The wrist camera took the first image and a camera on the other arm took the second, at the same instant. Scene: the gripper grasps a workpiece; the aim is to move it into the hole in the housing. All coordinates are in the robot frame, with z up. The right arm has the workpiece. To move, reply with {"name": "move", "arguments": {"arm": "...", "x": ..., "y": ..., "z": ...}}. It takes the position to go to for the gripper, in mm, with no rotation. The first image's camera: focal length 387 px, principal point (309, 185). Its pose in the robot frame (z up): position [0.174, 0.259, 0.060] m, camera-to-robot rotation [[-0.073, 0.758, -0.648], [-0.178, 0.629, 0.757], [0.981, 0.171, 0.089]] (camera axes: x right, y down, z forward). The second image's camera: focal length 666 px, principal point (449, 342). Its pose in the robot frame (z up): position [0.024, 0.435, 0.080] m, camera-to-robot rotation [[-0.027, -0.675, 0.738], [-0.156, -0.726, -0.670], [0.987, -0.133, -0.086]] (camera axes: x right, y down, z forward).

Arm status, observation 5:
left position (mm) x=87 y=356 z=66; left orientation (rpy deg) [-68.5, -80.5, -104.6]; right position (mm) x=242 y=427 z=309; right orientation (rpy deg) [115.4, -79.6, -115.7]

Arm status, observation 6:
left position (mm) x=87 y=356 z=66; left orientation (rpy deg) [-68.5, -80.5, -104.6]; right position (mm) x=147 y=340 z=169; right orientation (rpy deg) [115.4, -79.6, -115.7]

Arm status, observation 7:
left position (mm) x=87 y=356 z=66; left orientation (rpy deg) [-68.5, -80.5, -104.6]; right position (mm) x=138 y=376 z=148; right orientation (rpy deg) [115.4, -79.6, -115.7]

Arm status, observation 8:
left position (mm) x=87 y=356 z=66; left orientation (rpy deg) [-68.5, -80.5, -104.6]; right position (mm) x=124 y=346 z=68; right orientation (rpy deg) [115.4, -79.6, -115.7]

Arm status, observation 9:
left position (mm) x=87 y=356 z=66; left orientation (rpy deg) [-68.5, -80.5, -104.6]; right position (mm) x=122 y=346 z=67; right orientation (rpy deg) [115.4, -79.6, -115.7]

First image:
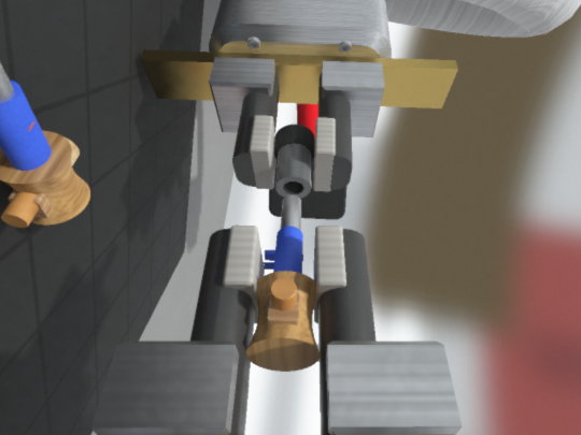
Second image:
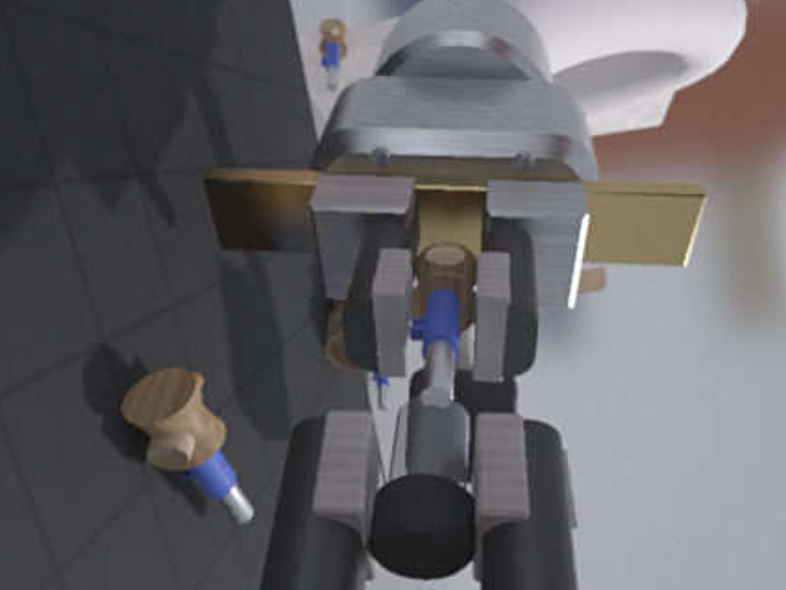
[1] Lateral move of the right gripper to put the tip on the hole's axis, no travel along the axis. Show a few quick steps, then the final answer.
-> Now at x=122 y=346 z=67
Move by x=0 y=5 z=1
x: 122 + 0 = 122
y: 346 + 5 = 351
z: 67 + 1 = 68
=> {"name": "move", "arguments": {"arm": "right", "x": 122, "y": 351, "z": 68}}
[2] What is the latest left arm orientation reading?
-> [-68.5, -80.5, -104.6]
